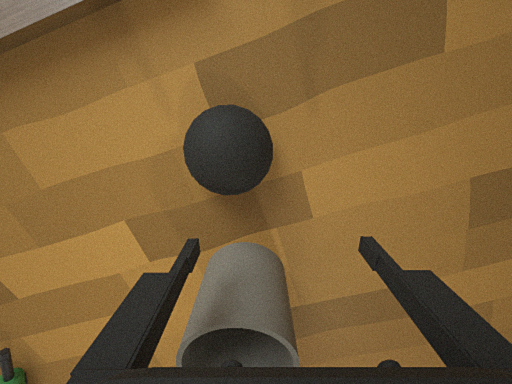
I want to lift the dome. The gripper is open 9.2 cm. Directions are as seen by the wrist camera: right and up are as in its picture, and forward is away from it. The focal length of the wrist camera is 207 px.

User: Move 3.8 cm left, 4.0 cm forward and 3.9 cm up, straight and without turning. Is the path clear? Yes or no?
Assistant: Yes

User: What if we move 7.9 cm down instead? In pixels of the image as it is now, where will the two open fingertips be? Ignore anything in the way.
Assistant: [199, 380] and [359, 380]

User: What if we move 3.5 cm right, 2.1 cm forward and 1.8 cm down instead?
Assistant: [258, 263] and [394, 262]

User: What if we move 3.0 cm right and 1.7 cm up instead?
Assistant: [250, 215] and [410, 212]
